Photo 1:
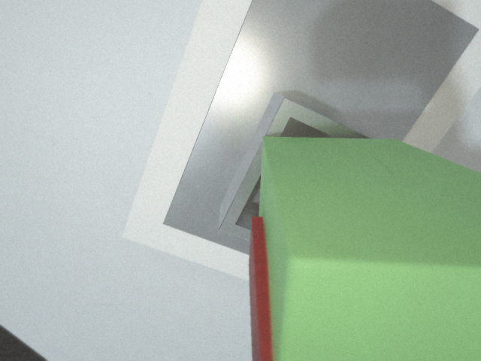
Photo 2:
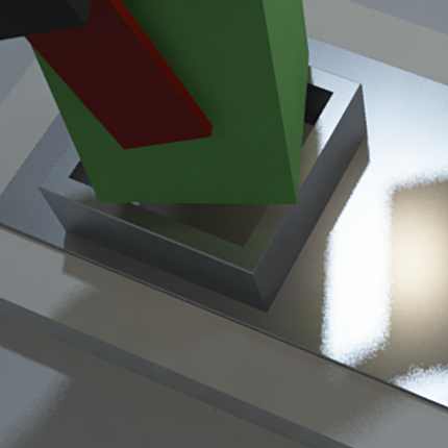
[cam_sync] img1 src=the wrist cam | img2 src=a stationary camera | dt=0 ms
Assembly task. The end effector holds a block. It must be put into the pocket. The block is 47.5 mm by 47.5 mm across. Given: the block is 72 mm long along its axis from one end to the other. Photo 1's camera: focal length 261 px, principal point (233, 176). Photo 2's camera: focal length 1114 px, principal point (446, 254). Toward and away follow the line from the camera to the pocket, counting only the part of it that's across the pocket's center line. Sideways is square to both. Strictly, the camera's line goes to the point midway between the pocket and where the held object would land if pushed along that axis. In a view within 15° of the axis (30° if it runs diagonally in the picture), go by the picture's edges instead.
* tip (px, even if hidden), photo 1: (319, 196)
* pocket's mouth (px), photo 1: (314, 197)
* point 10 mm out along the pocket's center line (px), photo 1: (322, 208)
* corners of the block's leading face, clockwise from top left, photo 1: (264, 137), (392, 140), (368, 248), (259, 243)
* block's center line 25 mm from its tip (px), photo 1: (340, 230)
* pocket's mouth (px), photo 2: (203, 134)
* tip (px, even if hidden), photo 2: (209, 126)
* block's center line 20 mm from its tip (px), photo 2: (195, 74)
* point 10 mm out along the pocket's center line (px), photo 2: (195, 111)
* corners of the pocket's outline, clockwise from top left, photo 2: (167, 32), (334, 92), (243, 247), (67, 177)
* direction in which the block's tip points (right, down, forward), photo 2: [-0.02, 0.52, 0.85]
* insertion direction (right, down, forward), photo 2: [0.00, 0.46, 0.89]
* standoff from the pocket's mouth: 4.2 mm
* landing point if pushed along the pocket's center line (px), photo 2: (212, 136)
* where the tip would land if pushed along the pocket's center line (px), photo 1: (316, 192)

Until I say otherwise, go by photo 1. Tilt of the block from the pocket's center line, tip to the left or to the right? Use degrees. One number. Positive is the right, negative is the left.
3

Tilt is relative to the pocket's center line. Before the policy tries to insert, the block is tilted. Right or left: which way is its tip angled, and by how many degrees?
Right, 3 degrees

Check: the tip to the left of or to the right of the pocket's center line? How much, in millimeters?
1.9 mm right

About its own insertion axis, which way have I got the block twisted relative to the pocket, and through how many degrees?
Counterclockwise, through 23 degrees.

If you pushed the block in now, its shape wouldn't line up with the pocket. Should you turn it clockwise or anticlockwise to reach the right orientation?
Turn it clockwise.

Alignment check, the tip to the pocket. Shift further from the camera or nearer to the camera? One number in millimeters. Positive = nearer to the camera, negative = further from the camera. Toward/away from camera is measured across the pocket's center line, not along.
-1.4

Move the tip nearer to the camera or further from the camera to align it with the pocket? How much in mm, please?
1.4 mm further

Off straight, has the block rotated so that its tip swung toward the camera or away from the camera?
Away from the camera

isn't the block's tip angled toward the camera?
no
